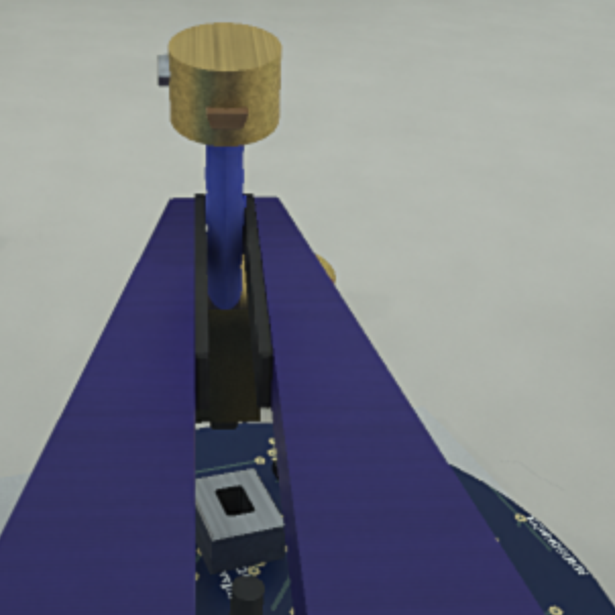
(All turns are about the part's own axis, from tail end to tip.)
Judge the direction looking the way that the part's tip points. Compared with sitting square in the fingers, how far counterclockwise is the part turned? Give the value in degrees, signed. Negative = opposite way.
0
